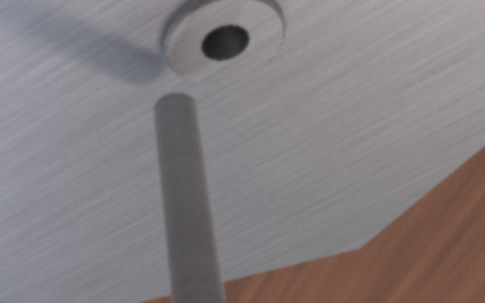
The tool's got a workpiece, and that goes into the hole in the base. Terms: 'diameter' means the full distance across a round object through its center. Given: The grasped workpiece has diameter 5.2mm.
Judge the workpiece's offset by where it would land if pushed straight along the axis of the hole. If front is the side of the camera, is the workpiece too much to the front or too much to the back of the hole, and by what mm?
Too much to the back, 4 mm.
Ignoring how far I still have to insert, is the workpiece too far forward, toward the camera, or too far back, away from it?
It's too far back.
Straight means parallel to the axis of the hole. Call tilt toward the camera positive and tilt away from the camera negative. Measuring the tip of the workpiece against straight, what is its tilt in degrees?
-11°
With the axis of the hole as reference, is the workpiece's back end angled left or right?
left
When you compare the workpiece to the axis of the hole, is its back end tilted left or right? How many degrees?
left, 4 deg
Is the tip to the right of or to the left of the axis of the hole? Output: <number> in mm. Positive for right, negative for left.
-7
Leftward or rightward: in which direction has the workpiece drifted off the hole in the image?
Leftward
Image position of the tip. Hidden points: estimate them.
[174, 106]
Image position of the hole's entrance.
[225, 43]
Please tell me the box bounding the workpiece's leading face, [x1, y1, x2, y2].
[159, 93, 190, 119]
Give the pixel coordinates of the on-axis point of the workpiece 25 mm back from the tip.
[194, 265]
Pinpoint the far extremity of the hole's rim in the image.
[229, 59]
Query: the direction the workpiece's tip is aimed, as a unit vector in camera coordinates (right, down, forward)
[-0.03, -0.73, 0.68]
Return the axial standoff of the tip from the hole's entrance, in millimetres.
3 mm
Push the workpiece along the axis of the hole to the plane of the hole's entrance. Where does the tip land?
[169, 85]
